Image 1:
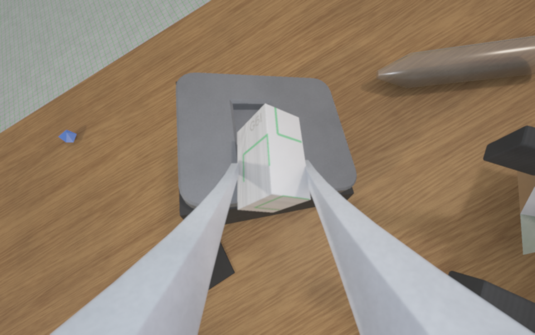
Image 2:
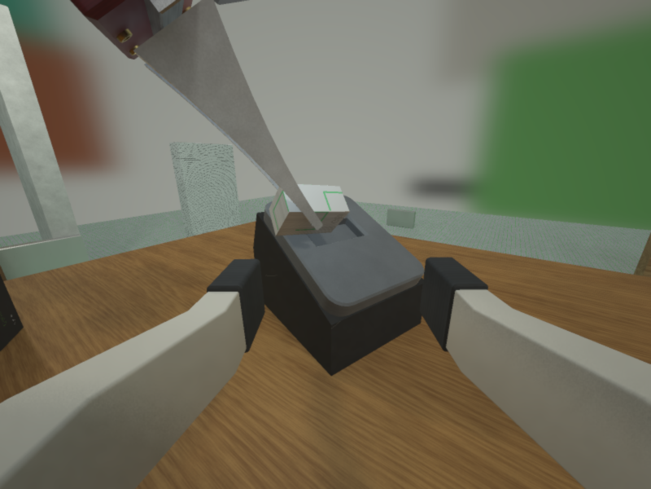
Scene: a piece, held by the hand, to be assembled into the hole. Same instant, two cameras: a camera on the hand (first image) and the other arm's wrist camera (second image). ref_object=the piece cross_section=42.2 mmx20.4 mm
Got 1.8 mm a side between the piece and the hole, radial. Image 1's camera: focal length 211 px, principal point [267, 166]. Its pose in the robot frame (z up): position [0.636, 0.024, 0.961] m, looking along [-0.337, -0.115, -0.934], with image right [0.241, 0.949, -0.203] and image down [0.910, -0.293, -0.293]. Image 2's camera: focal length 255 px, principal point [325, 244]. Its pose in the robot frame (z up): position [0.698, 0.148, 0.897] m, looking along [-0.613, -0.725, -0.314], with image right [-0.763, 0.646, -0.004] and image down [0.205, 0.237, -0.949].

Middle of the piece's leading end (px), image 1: [254, 171]
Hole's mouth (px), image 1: [256, 132]
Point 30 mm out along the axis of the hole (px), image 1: [268, 101]
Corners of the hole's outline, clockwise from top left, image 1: [232, 101], [269, 102], [282, 166], [241, 169]
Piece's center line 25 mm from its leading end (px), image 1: [283, 152]
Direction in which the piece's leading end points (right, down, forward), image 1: [-0.57, 0.36, 0.74]
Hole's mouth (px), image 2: [334, 228]
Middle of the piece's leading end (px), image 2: [301, 221]
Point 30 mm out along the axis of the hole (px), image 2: [345, 194]
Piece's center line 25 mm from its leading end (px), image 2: [315, 200]
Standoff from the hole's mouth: 6 mm
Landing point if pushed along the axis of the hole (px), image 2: [299, 228]
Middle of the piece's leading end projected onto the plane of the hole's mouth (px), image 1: [252, 175]
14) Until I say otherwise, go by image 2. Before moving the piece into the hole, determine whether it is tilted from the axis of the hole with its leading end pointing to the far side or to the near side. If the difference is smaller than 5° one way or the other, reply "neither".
Far side
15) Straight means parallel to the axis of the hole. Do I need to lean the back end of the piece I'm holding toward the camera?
No.
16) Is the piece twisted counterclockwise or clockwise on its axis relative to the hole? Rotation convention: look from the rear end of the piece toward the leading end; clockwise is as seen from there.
Clockwise
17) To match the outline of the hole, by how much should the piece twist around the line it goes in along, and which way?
Anticlockwise, 7°.
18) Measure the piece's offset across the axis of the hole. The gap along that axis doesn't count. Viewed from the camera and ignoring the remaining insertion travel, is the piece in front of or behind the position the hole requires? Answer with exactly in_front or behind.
in_front
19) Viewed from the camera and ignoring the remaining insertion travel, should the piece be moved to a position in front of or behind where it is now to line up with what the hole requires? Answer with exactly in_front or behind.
behind
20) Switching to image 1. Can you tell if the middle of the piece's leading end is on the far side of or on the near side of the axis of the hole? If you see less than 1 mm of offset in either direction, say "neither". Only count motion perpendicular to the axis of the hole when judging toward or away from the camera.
Near side
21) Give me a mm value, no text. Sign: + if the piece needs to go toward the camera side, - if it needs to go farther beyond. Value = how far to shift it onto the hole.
-27
